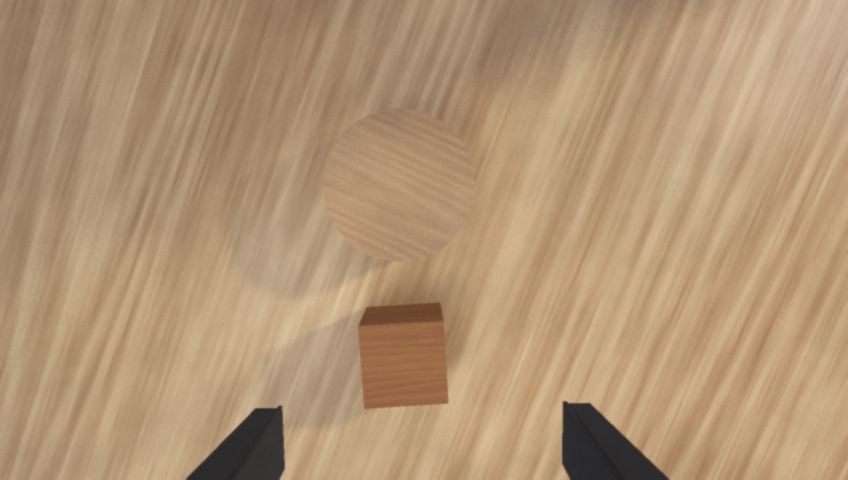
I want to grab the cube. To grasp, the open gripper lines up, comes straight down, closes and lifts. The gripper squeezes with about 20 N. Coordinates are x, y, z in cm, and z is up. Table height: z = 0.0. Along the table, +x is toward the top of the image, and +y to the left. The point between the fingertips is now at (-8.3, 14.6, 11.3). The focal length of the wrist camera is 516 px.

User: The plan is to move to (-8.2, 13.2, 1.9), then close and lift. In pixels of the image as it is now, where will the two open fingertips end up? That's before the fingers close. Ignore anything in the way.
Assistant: (374, 331) and (534, 328)

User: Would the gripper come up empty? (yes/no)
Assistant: yes

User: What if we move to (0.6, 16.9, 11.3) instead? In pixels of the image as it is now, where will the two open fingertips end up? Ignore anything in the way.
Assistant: (170, 64) and (469, 60)

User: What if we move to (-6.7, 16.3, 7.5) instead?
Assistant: (260, 333) and (477, 330)
